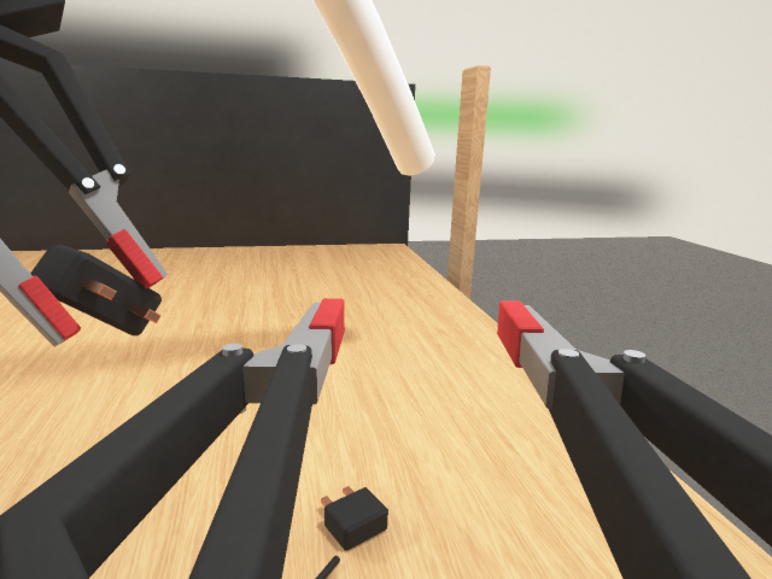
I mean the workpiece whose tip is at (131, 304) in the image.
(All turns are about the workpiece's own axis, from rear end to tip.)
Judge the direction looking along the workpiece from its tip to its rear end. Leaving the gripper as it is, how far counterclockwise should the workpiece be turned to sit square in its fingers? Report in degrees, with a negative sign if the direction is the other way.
-28
